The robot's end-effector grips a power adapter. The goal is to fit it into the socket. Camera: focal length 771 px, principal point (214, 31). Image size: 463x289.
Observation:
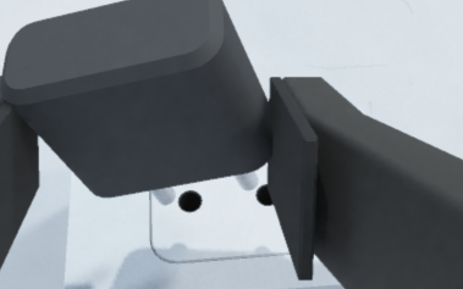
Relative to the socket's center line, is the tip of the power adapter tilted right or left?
right
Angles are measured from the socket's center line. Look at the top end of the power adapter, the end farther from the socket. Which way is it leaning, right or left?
Left
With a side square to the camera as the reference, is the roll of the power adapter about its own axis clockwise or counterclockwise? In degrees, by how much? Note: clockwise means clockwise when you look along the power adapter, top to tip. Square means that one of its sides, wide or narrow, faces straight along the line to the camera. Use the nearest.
clockwise, 28 deg
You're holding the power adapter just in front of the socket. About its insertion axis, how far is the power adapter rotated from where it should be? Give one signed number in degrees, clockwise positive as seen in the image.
+2°
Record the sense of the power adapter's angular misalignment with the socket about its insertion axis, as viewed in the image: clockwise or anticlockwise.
clockwise
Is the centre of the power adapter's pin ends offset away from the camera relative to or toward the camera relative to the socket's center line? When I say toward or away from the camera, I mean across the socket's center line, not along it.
toward
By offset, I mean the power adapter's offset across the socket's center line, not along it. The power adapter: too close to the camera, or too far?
Too close
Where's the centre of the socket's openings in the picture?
(229, 198)
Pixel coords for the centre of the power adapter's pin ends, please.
(208, 190)
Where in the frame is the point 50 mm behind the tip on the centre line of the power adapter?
(121, 60)
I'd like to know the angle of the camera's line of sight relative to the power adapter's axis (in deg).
32 deg
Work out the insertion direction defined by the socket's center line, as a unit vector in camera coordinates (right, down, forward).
[0.06, 0.64, 0.77]
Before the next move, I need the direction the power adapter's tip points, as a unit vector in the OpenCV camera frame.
[0.29, 0.60, 0.74]
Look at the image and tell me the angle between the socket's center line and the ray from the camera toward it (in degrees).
28 deg
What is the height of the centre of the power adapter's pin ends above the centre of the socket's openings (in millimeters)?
17 mm
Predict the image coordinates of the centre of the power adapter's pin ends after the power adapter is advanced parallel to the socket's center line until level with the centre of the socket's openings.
(212, 224)
